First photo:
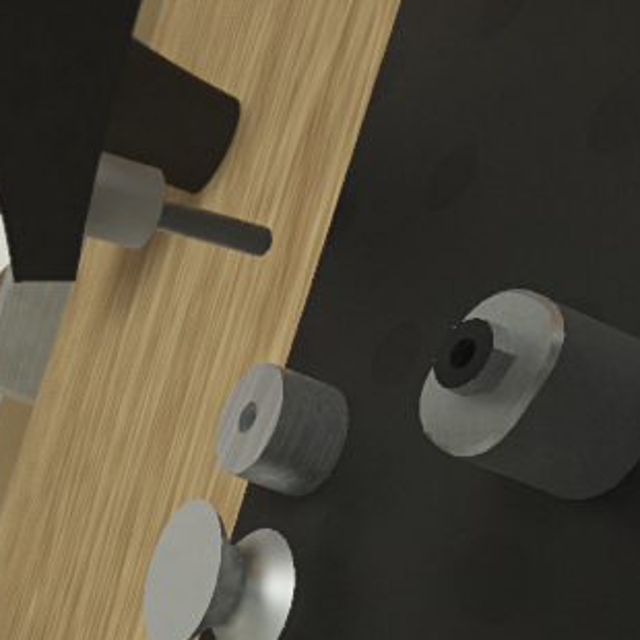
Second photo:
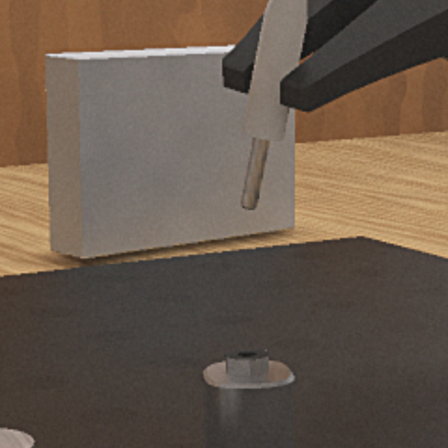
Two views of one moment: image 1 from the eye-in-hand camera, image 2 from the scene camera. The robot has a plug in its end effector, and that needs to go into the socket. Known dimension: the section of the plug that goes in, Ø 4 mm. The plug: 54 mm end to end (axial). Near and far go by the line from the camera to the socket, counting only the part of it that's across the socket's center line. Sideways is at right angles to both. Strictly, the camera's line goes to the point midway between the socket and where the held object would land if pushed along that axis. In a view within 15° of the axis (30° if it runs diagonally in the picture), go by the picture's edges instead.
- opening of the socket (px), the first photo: [462, 353]
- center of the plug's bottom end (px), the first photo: [265, 243]
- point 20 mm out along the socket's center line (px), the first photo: [345, 304]
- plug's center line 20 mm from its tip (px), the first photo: [129, 204]
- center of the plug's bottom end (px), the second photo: [248, 208]
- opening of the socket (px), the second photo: [247, 354]
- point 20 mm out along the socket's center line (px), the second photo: [246, 272]
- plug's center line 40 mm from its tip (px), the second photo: [280, 44]
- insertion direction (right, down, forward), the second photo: [-0.02, 0.99, 0.17]
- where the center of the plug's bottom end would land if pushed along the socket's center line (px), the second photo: [249, 351]
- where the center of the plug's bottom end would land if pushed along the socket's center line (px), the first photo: [479, 334]
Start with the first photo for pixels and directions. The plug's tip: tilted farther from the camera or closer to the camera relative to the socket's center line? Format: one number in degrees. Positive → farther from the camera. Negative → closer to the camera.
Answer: 10
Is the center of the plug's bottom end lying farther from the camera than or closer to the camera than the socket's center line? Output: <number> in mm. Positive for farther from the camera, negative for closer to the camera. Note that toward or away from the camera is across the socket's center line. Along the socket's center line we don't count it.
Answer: -1.1
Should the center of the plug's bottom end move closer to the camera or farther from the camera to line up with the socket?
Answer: farther
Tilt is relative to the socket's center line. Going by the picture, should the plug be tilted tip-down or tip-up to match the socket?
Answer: tip-down
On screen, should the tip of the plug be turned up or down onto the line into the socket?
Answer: down
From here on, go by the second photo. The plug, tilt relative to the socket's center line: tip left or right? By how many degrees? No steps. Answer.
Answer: left, 11°
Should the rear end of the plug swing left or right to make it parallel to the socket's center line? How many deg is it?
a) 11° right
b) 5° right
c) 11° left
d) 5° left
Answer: c
